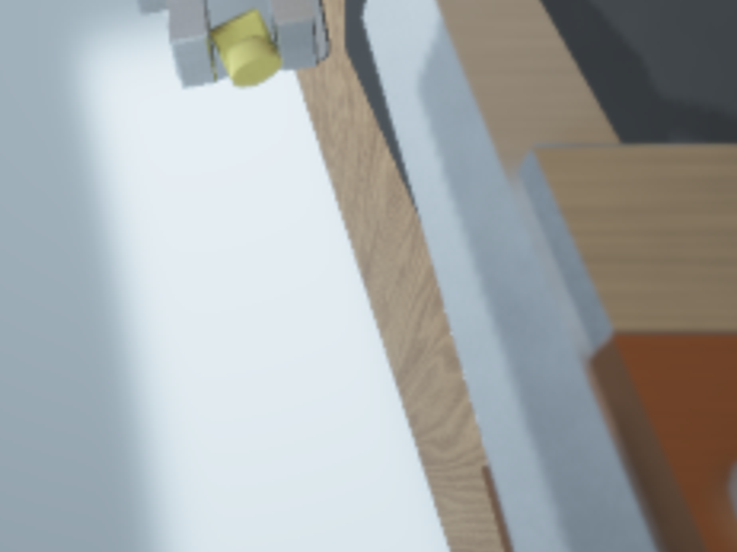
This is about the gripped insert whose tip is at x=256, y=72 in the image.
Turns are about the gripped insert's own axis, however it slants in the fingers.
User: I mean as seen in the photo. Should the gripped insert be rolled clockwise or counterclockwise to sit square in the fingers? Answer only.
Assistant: clockwise
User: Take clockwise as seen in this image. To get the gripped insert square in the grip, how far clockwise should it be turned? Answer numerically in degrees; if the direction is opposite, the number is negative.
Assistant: 16
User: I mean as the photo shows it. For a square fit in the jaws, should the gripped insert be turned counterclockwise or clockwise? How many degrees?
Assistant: clockwise, 16°
